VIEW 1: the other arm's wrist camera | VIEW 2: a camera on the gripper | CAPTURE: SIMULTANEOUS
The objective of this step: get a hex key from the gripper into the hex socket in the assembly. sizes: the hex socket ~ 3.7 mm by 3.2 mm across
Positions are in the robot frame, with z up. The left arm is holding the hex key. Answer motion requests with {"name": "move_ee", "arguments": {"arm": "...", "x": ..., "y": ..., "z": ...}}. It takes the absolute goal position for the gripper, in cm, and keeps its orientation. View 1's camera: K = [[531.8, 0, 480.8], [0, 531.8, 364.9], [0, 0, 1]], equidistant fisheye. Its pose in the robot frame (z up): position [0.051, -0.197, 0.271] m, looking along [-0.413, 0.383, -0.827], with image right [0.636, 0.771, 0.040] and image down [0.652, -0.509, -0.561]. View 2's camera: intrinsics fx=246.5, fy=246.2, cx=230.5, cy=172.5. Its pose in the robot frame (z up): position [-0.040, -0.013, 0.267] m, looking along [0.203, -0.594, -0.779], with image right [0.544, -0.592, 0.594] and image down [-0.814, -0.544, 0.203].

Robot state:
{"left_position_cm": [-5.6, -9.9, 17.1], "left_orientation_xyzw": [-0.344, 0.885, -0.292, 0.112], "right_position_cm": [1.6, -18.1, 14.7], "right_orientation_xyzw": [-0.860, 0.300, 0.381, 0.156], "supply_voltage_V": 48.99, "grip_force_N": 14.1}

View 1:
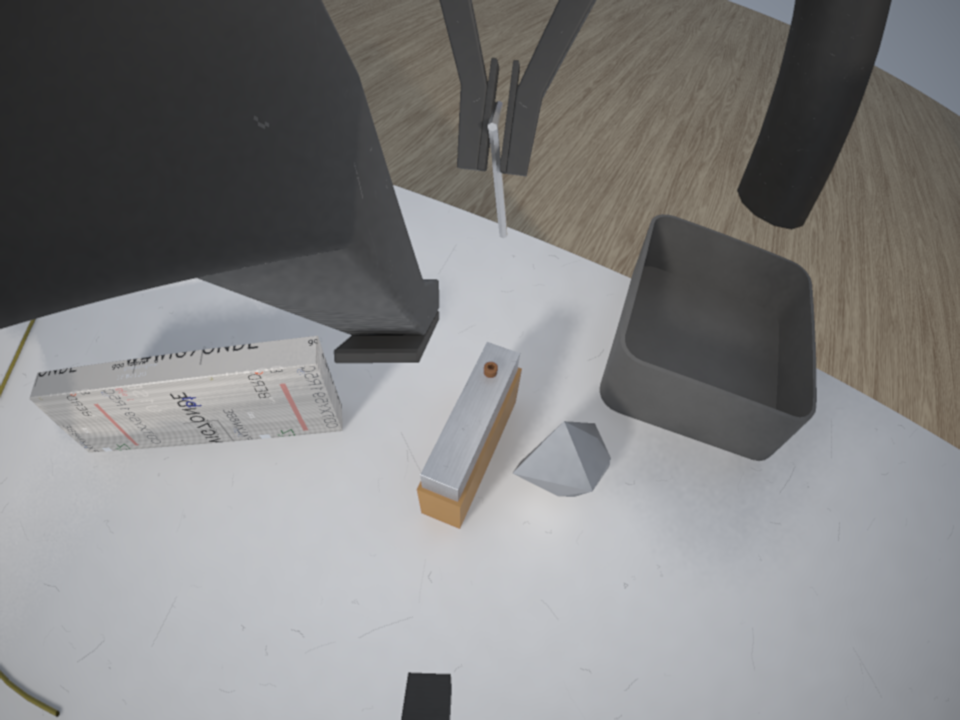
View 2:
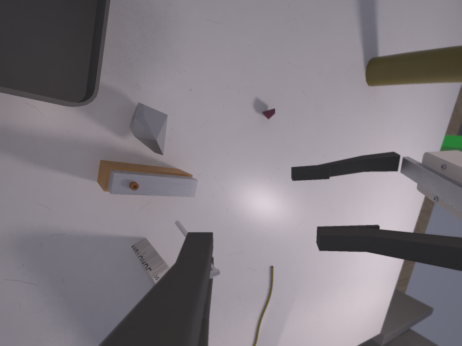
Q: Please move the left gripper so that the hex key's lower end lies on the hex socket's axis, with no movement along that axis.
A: {"name": "move_ee", "arguments": {"arm": "left", "x": -5.6, "y": -9.9, "z": 17.1}}
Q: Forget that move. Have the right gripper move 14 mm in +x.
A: {"name": "move_ee", "arguments": {"arm": "right", "x": 3.0, "y": -18.1, "z": 14.7}}
